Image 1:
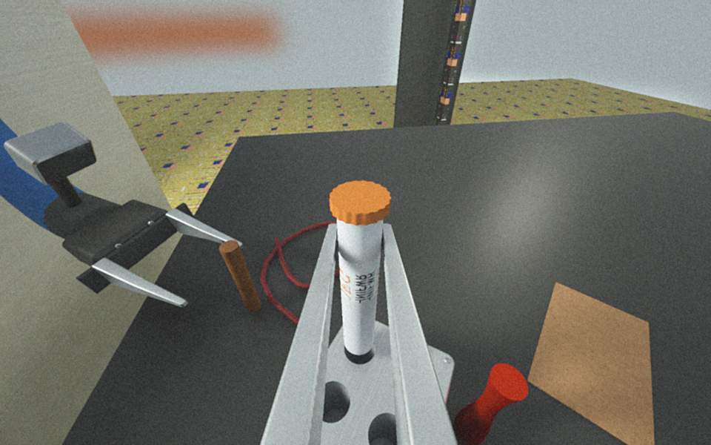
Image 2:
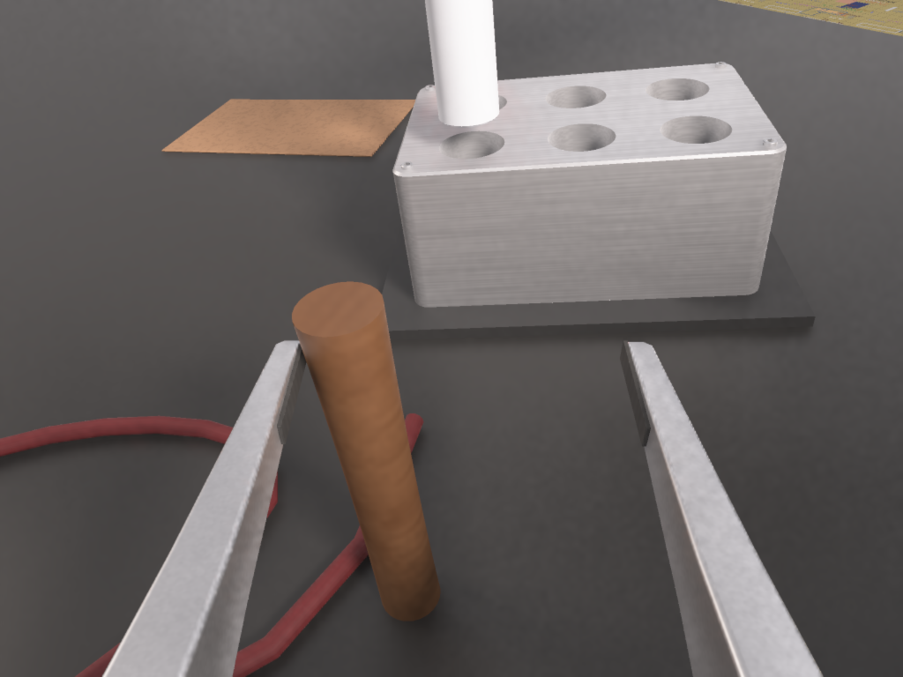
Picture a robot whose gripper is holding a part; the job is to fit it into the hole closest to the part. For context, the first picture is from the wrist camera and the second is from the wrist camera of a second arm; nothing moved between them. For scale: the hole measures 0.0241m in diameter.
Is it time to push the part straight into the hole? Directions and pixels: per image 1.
Yes. It's lined up and straight, so guide it straight in.
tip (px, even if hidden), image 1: [358, 340]
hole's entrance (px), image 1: [359, 348]
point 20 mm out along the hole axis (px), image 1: [359, 334]
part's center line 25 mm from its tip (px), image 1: [359, 321]
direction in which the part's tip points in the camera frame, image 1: [0.00, 0.78, 0.62]
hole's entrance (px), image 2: [471, 144]
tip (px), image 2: [469, 116]
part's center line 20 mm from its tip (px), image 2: [463, 59]
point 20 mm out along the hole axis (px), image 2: [466, 90]
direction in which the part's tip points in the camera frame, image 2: [0.10, 0.78, 0.62]
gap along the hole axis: 10.7 mm
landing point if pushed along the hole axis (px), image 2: [471, 145]
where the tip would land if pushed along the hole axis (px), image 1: [358, 347]
